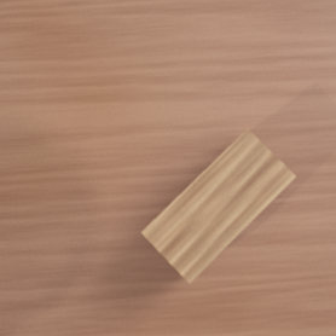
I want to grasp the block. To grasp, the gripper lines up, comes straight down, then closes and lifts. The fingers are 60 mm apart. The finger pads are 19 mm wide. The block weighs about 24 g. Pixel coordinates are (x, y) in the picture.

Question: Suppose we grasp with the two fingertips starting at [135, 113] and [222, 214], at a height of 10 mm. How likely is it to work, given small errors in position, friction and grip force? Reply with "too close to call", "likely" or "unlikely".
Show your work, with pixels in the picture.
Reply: Way in: a finger hits the block at [213, 233].
Answer: unlikely
